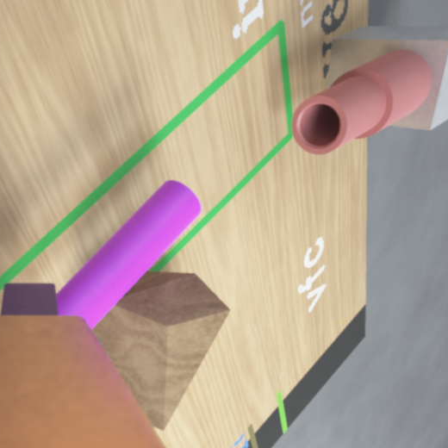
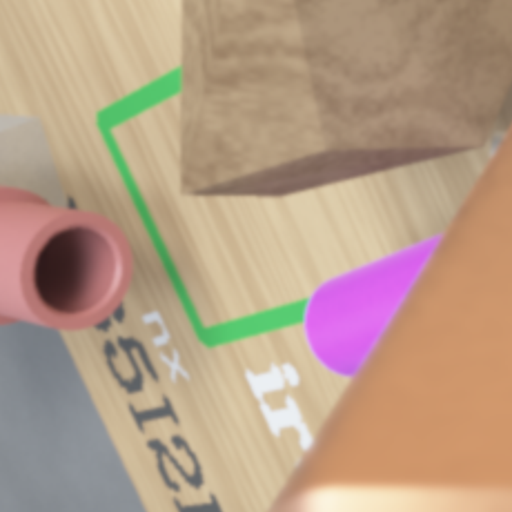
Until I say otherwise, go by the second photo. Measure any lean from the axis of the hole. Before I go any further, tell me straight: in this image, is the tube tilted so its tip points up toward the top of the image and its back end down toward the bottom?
No
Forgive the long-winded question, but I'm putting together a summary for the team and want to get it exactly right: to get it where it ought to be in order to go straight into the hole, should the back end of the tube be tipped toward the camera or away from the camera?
Away
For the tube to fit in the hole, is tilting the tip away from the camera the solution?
No
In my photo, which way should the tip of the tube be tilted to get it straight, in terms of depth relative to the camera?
Toward the camera
